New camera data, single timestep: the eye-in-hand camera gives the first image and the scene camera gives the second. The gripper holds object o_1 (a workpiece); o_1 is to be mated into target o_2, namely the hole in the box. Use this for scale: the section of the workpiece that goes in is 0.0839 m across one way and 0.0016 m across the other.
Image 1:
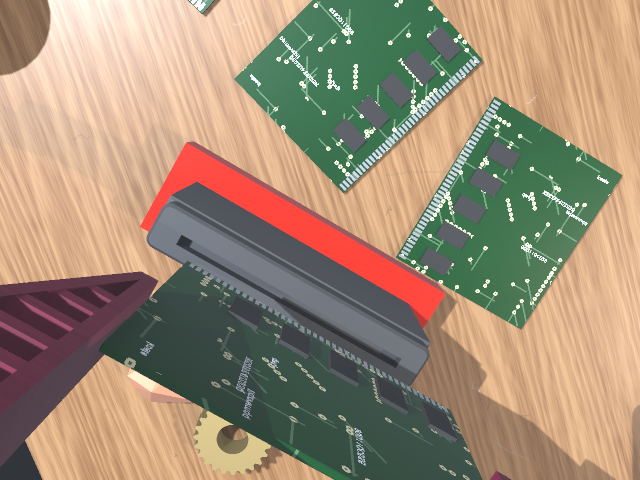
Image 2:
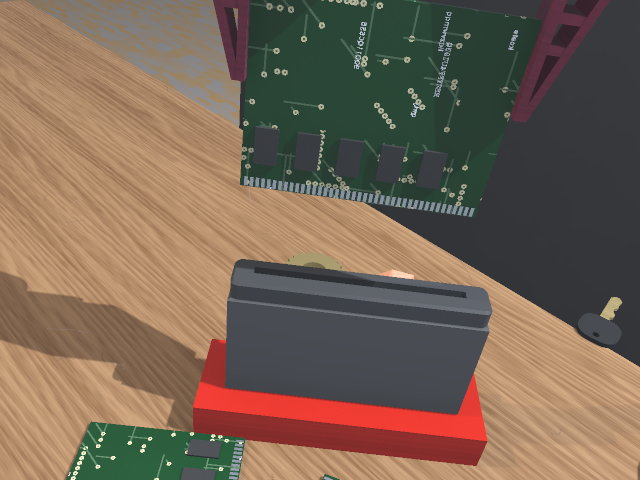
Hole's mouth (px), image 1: [291, 302]
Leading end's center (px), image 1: [320, 338]
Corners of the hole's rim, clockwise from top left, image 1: [181, 234], [401, 358], [395, 368], [176, 244]
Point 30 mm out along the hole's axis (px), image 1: [288, 330]
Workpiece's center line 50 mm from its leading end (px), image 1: [320, 418]
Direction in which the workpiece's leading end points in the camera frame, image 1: [0.00, -0.18, 0.98]
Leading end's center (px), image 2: [358, 200]
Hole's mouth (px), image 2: [360, 282]
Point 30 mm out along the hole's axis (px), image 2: [372, 221]
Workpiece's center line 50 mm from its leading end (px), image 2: [385, 63]
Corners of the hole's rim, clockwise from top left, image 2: [254, 266], [465, 292], [466, 298], [253, 272]
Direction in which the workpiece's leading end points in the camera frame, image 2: [-0.13, 0.80, 0.59]
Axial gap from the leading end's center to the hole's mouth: 42.0 mm
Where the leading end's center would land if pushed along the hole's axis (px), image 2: [342, 290]
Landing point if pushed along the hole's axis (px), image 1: [318, 298]
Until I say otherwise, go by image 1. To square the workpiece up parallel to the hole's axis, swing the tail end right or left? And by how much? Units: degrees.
Right, 1 degree
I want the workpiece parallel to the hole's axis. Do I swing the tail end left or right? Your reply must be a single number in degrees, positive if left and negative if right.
-1
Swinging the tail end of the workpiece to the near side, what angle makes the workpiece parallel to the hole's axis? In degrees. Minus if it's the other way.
-1
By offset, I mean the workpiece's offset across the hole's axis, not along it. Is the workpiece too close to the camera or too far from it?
Too close
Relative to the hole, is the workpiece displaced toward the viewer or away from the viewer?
Toward the viewer
